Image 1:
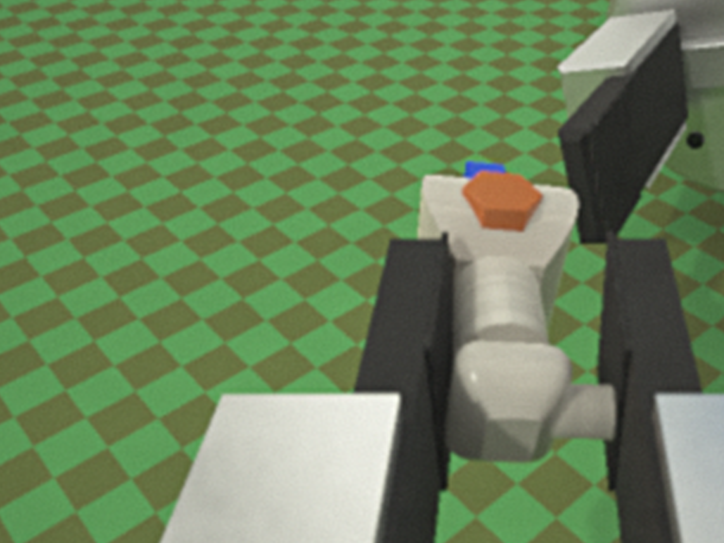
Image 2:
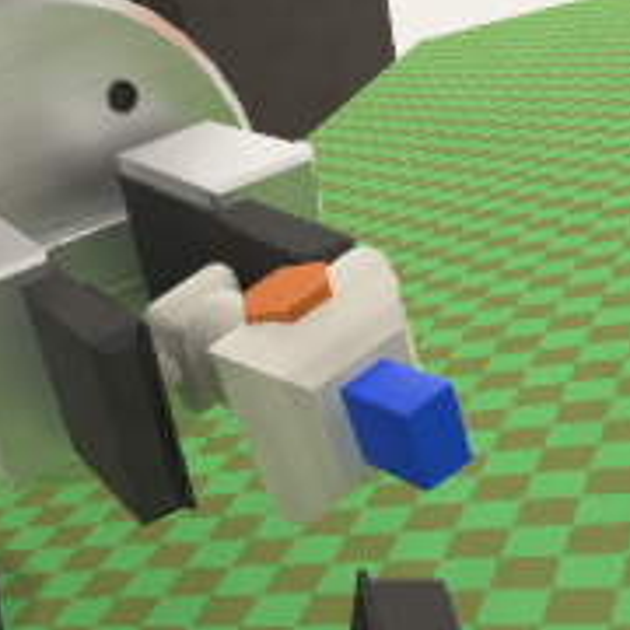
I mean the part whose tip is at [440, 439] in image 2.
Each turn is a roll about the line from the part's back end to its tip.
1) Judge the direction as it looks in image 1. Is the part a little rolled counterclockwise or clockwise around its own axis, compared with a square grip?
clockwise
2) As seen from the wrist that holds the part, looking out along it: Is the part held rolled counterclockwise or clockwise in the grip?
clockwise
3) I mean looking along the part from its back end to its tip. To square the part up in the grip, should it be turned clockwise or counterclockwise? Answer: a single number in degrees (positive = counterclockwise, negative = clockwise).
10
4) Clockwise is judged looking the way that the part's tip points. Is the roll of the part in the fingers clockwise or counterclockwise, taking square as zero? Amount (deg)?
10° clockwise
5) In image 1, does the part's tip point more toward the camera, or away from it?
away
